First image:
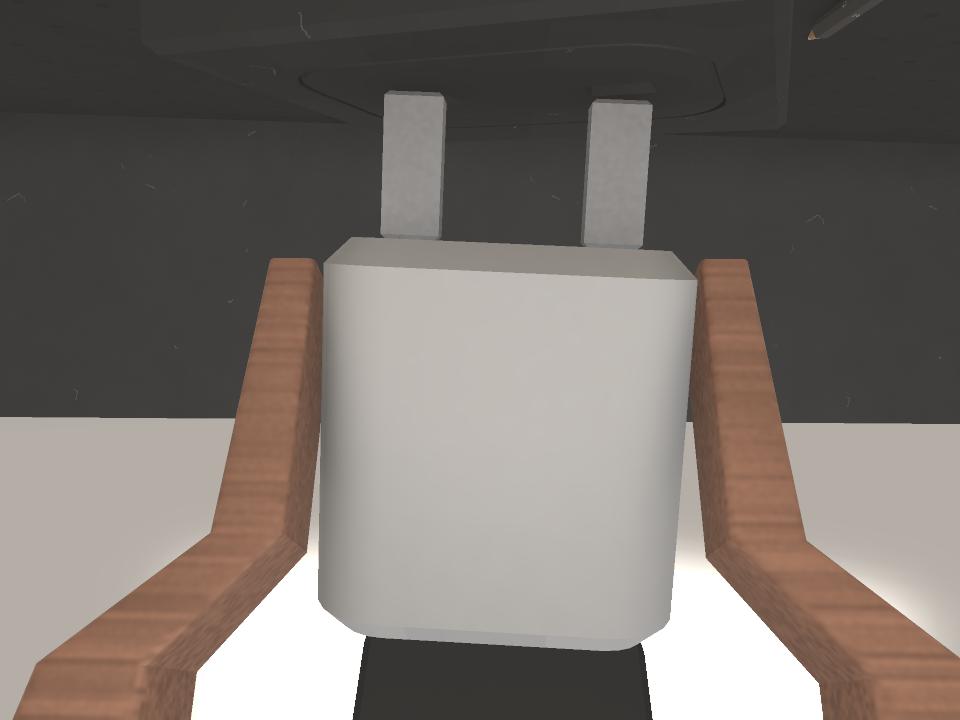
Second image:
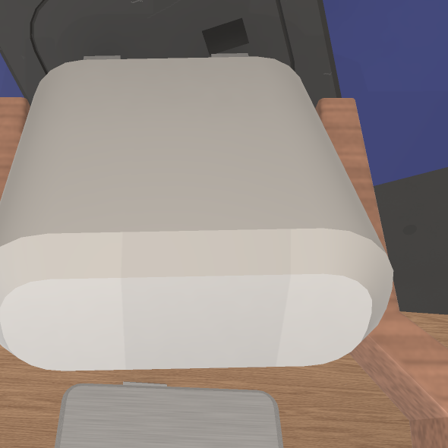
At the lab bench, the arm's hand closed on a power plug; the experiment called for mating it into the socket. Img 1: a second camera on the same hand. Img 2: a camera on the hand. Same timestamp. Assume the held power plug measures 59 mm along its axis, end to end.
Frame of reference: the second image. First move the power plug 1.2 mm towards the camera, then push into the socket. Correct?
Not yet. Turn the power plug 19° counterclockwise, as seen from its tail end. Then make that move, and push it straight in.
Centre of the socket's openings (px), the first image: (519, 95)
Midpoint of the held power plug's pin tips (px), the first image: (517, 98)
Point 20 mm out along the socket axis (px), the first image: (514, 279)
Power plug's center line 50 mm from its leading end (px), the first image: (496, 542)
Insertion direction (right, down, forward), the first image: [0.02, -0.99, -0.11]
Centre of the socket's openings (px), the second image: (164, 56)
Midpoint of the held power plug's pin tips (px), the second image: (165, 64)
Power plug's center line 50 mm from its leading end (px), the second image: (180, 258)
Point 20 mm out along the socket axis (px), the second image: (165, 114)
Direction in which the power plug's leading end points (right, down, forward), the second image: [-0.01, -0.57, 0.82]
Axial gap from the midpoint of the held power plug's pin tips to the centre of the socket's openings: 0.5 mm
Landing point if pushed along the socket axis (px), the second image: (165, 62)
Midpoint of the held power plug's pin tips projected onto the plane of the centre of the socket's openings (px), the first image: (518, 93)
